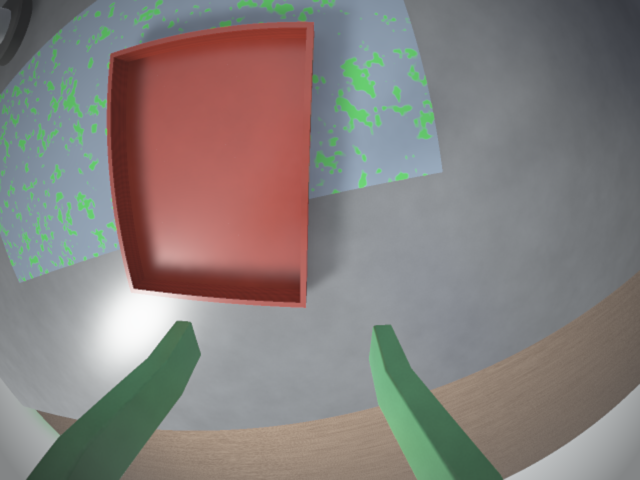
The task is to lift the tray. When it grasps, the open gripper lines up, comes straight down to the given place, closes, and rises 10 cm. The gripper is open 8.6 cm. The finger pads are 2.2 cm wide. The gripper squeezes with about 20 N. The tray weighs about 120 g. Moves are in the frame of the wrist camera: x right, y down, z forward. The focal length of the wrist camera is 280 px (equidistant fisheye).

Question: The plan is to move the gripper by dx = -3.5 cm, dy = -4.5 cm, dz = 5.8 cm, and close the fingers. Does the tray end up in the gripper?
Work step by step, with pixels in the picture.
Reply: Open fingertips: (183, 246) and (303, 245)
Their height above the table: 1.8 cm
Way in: a finger hits the tray at (306, 264).
Answer: No

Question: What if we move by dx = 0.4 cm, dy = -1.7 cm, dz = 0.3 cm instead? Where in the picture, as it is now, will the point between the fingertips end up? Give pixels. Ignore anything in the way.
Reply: (288, 309)

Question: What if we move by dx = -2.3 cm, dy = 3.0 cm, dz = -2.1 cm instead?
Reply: (228, 416)

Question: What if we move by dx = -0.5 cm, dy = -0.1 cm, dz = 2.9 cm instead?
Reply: (277, 325)
